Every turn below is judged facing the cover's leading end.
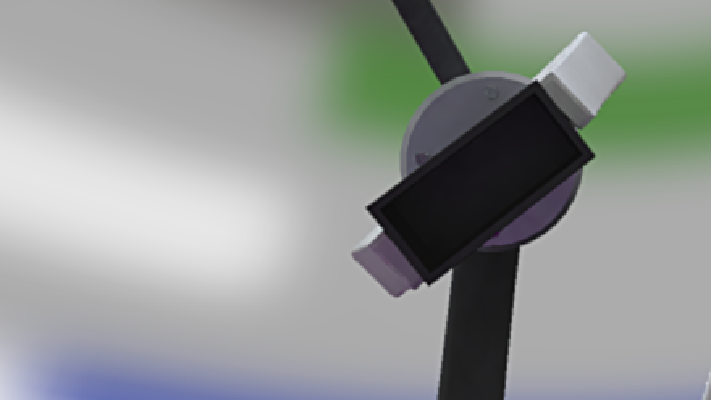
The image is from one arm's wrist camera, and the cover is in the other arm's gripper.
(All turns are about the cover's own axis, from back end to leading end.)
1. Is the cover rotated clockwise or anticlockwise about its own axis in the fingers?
Clockwise
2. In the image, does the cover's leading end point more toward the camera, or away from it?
Toward
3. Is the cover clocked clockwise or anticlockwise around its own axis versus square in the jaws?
Clockwise
